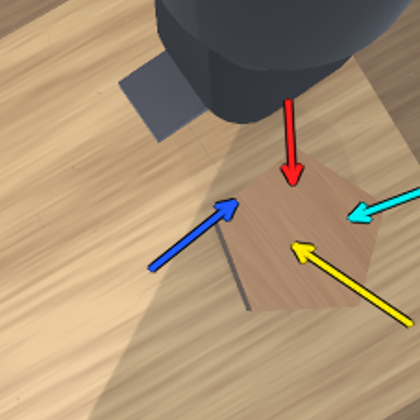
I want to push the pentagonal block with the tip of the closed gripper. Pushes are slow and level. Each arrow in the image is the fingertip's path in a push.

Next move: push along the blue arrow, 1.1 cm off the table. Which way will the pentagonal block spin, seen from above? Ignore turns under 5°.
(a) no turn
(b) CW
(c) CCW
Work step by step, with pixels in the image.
The push goes from (151, 268) to (233, 203).
In the image, it goes mostly right.
The center of mass is at (296, 238).
The push's line passes above the center of mass.
Pushing right, above the center of mass, turns it clockwise.
Answer: b
